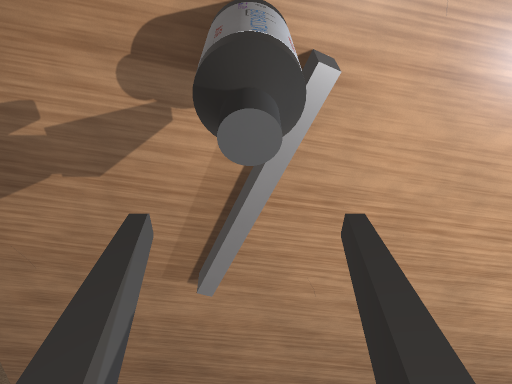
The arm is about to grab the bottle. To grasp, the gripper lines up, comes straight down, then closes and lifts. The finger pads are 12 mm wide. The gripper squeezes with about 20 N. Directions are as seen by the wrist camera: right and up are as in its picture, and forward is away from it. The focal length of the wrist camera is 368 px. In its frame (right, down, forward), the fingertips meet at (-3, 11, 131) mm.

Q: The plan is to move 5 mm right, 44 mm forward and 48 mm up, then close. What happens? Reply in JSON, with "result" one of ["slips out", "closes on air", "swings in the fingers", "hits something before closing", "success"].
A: {"result": "success"}

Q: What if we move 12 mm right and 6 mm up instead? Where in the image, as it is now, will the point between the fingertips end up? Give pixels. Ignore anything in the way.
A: (281, 207)

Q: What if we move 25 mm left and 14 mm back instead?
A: (168, 227)

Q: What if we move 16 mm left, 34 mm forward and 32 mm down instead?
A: (214, 288)

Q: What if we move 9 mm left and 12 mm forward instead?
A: (225, 220)

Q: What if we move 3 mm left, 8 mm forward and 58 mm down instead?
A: (240, 374)

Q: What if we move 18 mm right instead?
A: (299, 223)

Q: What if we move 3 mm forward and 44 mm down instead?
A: (246, 342)

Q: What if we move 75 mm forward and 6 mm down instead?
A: (250, 221)
